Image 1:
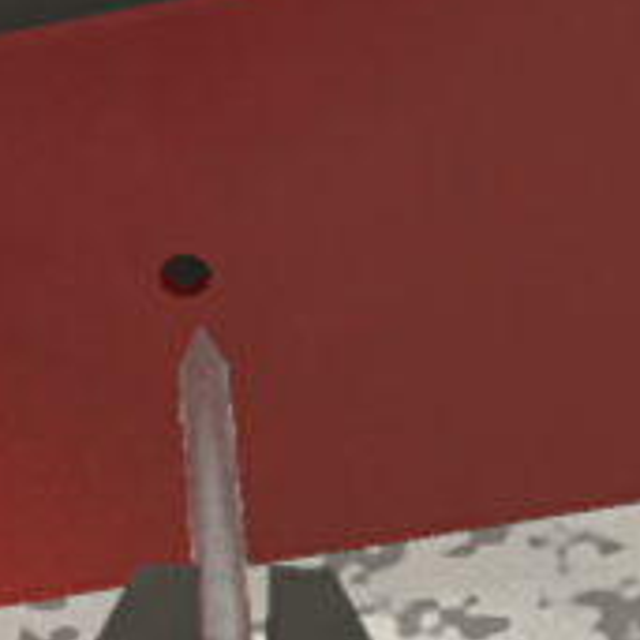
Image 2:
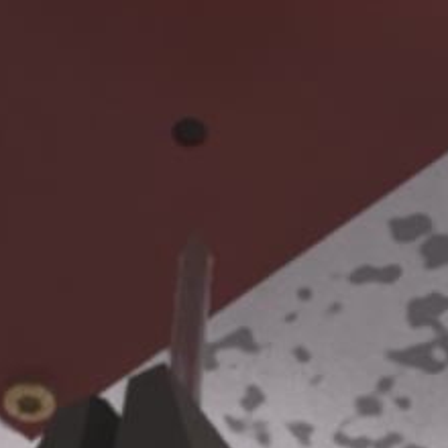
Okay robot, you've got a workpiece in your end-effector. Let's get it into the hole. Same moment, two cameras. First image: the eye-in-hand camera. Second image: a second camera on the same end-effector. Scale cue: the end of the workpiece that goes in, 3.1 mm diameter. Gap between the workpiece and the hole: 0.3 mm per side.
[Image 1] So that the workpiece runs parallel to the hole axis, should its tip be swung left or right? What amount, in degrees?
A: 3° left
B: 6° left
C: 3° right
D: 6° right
C

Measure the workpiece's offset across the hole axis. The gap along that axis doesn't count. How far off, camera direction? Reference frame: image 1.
3.8 mm too close to the camera.

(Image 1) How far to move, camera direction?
3.8 mm away from the camera.

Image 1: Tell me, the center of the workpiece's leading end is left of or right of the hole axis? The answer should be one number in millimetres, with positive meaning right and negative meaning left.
1.0

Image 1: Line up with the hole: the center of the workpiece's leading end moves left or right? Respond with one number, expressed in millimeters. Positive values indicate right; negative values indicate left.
-1.0
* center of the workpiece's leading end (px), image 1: (199, 329)
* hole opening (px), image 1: (185, 276)
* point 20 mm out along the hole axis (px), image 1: (183, 449)
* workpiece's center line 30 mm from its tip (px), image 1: (225, 637)
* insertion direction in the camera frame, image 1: [0.01, -0.64, 0.77]
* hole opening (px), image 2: (189, 132)
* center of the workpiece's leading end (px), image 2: (198, 230)
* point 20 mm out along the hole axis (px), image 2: (186, 246)
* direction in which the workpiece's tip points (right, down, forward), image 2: [0.09, -0.66, 0.75]
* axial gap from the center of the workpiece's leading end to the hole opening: 12.2 mm
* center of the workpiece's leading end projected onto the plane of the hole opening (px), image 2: (199, 163)
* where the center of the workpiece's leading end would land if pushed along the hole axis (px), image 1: (199, 229)

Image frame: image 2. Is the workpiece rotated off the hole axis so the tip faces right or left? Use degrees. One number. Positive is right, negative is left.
2

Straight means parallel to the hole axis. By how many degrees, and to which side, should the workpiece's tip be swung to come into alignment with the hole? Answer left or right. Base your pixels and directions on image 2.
2 degrees, left
